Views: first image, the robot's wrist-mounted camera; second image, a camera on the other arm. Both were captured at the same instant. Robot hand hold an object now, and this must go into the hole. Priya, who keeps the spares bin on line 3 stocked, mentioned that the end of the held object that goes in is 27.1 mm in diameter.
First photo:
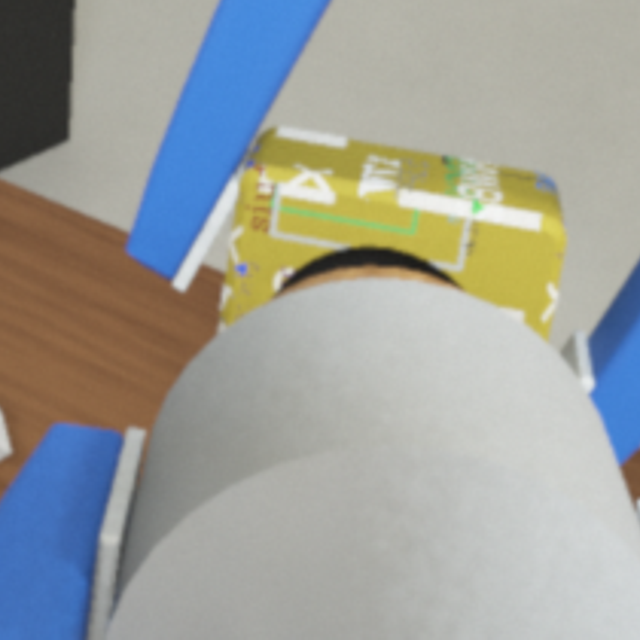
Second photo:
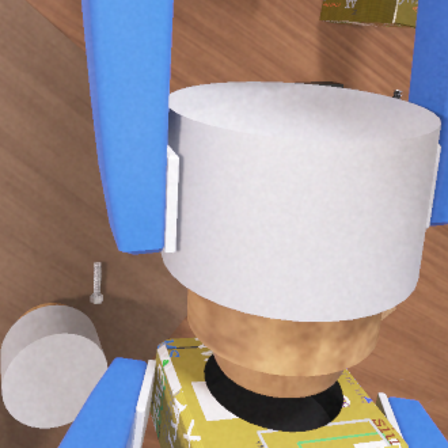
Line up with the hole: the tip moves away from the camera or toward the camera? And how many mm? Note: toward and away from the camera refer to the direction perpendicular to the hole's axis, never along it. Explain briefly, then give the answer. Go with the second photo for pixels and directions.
The second photo: tip at (278, 354), hole at (273, 381)
The first photo: tip at (370, 379), hole at (373, 354)
Let g be the gap along the axis, d the offset away from the second photo's camera, and s the offset to the right in the second photo
s ≈ 0.0 mm
In the second photo it looks 5.1 mm out along the axis: 0.83 g + 0.56 d = 5.1
In the first photo it looks 0.0 mm across the axis (right is positive): -0.52 d - 0.85 s = 0.0
Solving: g = 6.1 mm, d = 0.0 mm
=> 0.0 mm

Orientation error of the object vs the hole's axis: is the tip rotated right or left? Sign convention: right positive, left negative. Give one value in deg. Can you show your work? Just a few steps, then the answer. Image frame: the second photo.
Tip at (278, 354)
50 mm back along its center line: (299, 115)
If it were straight, that would be at (323, 115)
The difference has a component of 24.2 px left
At about 5.48 px/mm, that's 24.2 / 5.48 = 4.4 mm
Its tail end leans asin(4.4 / 50) = 5° that way, so its tip points right
=> +5

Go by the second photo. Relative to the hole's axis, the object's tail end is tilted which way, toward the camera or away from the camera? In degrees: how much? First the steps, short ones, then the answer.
If it were straight, the object would be seen about 58° from end-on
It's seen about 55° from end-on
Its tail end leans 58 - 55 = 3° toward the camera, so its tip points away from the camera
=> toward, 3 deg
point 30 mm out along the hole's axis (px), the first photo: (354, 499)
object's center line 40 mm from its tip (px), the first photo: (385, 613)
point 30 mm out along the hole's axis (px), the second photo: (299, 245)
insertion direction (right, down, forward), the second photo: [-0.15, 0.97, 0.21]
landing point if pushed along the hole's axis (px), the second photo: (273, 381)
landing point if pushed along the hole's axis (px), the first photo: (373, 354)
